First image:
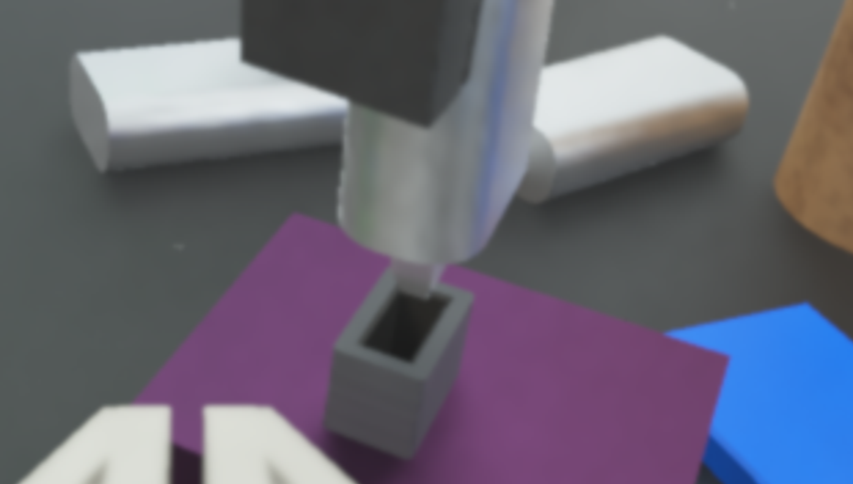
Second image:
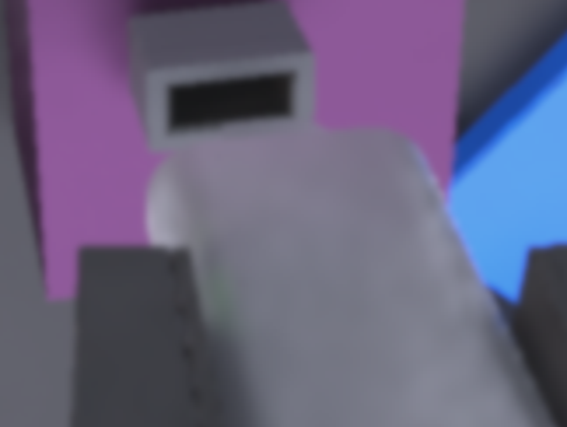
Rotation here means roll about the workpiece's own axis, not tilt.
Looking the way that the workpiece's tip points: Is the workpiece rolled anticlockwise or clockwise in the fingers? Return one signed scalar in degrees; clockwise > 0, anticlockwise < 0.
-5

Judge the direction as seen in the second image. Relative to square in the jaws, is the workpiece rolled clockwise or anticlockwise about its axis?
Anticlockwise
